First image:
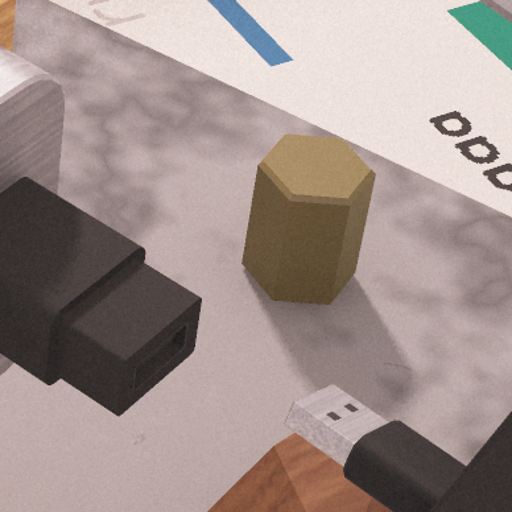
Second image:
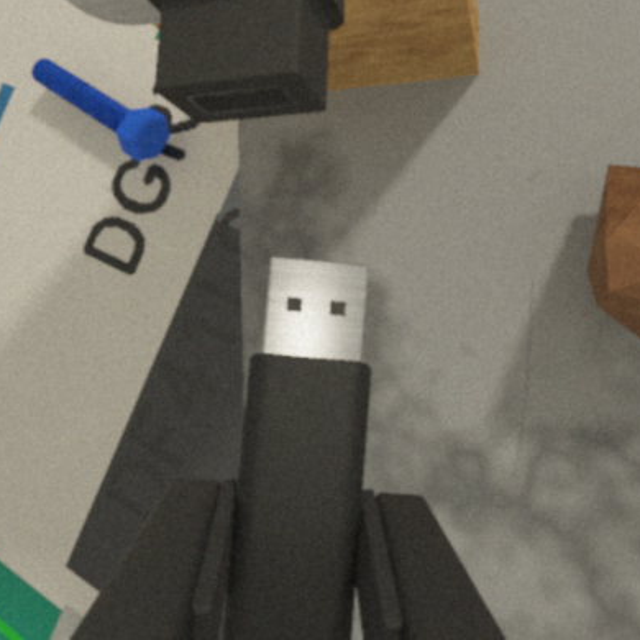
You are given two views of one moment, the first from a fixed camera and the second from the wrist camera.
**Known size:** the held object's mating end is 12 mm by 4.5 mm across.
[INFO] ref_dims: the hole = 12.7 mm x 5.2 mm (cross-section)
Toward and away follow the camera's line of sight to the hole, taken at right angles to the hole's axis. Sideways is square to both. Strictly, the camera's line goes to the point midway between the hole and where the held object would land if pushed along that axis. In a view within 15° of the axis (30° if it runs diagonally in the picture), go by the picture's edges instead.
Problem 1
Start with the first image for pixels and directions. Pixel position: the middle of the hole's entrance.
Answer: (160, 356)
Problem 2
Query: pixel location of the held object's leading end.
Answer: (308, 403)
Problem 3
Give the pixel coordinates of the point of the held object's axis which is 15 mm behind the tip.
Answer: (385, 457)
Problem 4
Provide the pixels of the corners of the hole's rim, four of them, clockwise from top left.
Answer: (136, 366), (186, 324), (182, 347), (133, 389)
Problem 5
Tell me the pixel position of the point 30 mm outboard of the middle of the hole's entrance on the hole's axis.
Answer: (317, 457)
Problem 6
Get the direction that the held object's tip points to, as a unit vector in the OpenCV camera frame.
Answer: [-0.72, -0.46, 0.52]
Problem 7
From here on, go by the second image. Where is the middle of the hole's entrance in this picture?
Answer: (242, 100)
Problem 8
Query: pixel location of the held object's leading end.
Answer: (319, 262)
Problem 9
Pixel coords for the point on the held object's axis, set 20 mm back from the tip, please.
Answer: (305, 424)
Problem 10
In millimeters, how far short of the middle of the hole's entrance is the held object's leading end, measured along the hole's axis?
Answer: 21.4 mm
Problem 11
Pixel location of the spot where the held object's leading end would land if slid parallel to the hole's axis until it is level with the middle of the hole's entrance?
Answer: (325, 101)
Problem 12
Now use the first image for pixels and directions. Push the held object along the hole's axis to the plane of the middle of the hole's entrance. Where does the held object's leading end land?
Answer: (198, 335)
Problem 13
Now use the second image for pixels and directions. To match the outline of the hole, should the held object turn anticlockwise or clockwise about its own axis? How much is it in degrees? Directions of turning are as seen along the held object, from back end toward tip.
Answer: Anticlockwise, 20.3°
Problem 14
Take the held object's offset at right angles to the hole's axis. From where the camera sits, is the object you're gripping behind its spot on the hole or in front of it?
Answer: In front
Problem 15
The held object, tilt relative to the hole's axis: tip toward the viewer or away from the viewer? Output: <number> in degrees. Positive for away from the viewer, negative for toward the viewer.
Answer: -1.9
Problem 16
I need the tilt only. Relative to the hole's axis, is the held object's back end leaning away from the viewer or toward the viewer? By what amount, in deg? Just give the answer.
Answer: Away, 1.9°
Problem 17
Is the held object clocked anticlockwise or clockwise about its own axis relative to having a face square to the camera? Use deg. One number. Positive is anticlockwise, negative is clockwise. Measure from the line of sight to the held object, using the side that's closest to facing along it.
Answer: -1.9
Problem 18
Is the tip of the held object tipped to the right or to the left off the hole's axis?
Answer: Right
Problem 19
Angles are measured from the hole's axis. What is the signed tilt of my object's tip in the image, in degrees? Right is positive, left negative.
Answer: 2.7°
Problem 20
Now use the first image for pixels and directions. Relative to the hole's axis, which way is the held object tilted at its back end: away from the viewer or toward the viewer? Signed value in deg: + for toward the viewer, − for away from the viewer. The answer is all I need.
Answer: 1.5
